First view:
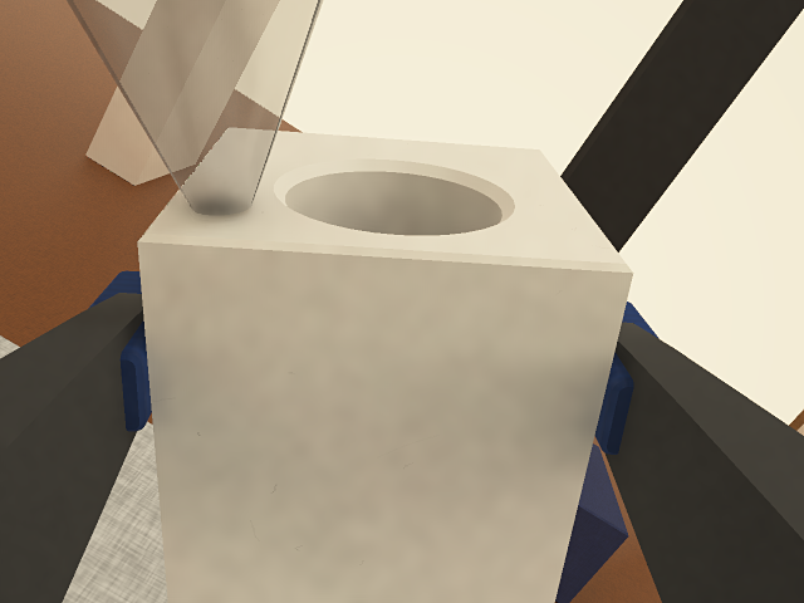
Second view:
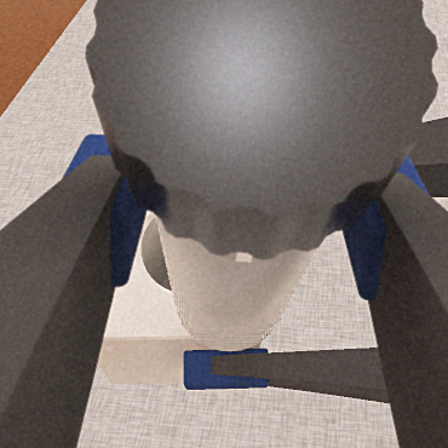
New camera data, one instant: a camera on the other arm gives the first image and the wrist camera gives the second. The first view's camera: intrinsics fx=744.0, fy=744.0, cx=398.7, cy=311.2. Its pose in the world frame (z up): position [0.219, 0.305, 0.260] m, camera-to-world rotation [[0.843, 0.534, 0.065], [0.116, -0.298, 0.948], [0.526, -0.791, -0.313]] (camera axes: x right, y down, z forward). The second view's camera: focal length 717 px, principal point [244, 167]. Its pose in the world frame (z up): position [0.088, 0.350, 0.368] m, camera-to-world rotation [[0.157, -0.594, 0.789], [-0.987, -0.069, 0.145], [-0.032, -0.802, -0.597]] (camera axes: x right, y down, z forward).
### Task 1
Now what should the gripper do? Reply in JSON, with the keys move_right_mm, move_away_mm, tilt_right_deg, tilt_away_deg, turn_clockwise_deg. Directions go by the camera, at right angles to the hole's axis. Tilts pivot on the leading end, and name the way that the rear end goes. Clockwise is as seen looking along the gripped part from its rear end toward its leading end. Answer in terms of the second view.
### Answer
{"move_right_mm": -9.6, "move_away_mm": 17.4, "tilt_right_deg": 0, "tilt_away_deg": 4, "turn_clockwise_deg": 0}
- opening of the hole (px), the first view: [395, 192]
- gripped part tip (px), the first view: [222, 205]
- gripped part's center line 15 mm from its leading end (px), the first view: [205, 47]
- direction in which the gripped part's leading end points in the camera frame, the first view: [0.00, 0.89, 0.45]
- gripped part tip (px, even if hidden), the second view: [227, 313]
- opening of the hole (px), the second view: [189, 245]
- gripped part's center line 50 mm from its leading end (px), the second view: [234, 261]
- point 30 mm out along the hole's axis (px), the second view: [186, 198]
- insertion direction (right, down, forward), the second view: [-0.05, 0.44, 0.90]
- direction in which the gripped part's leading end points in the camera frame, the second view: [-0.05, 0.37, 0.93]
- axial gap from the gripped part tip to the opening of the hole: 0.3 mm
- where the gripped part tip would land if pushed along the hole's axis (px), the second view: [227, 313]
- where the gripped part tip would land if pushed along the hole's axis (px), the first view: [222, 208]
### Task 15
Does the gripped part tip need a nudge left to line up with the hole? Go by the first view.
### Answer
no
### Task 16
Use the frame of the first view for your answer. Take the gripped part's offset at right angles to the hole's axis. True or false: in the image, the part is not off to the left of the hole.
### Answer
False
